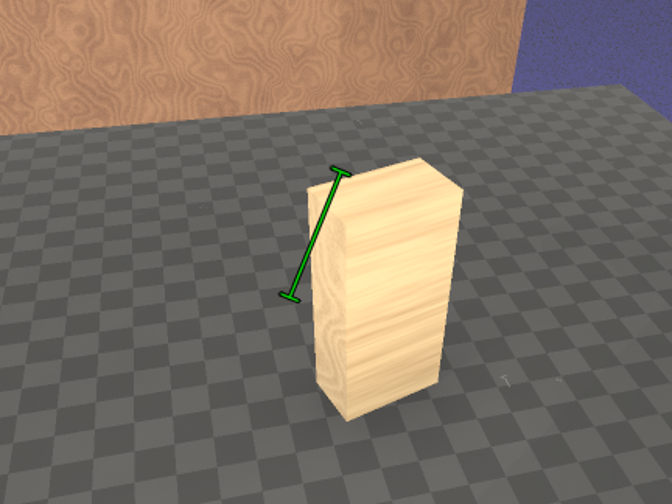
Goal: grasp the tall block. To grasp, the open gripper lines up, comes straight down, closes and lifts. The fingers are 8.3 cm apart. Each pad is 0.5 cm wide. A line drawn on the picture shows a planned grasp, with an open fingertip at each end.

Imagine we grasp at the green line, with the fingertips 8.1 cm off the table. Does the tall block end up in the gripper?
No
